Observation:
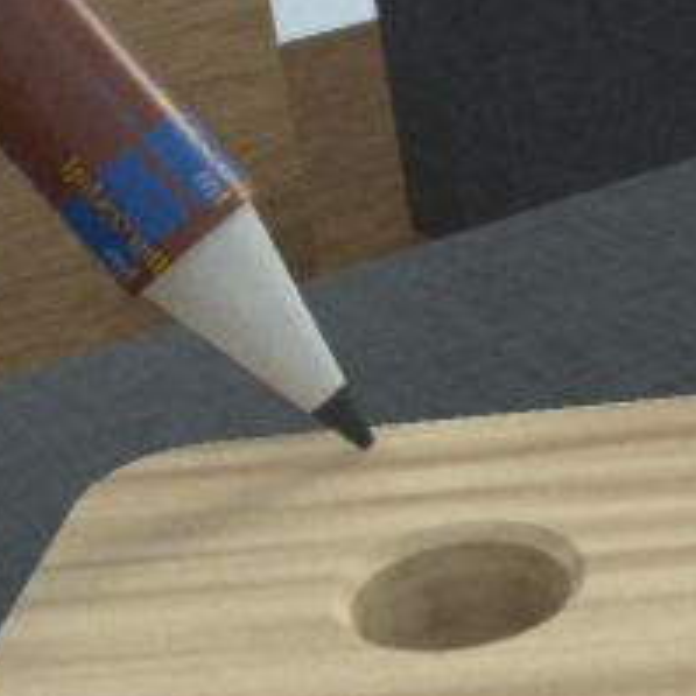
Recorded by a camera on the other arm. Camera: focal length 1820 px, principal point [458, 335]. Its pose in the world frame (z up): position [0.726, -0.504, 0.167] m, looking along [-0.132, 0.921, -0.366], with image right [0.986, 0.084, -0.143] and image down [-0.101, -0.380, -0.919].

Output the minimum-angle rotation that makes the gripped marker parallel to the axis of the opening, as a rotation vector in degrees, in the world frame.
[7, 33, 0]

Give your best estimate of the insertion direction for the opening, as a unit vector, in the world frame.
[0.00, 0.00, -1.00]

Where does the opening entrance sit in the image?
[457, 581]

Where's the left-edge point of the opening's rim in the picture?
[347, 601]

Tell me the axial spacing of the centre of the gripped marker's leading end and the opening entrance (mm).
0.6 mm

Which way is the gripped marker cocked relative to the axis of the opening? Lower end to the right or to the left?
Right

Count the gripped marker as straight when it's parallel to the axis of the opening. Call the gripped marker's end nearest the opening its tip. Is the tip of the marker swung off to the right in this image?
Yes.

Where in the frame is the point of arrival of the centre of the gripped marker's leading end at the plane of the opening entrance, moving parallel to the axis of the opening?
[370, 451]

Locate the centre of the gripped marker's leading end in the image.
[369, 445]

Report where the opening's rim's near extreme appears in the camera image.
[469, 638]

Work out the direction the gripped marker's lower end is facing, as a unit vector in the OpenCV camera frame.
[0.65, 0.75, 0.12]

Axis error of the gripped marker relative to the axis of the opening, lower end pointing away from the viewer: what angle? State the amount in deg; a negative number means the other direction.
-15

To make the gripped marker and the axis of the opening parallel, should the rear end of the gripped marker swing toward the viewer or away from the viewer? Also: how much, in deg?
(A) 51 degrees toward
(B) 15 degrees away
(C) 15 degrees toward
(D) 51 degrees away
C

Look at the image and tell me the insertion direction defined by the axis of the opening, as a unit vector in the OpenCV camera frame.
[0.14, 0.92, 0.37]

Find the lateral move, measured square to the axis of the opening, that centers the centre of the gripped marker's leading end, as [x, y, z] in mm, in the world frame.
[11.9, -29.4, 0.0]

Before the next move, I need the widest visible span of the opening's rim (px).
224 px

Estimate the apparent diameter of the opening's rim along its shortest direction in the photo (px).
110 px

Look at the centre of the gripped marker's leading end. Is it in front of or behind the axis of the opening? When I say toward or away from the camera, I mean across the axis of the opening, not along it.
Behind

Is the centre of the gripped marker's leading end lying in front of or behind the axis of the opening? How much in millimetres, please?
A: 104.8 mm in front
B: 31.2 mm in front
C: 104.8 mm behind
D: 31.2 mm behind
D

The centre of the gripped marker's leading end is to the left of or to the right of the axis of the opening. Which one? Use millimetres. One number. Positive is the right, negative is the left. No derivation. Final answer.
-6.2

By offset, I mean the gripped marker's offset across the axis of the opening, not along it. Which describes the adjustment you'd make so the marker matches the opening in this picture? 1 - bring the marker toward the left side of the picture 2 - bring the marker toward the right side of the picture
2
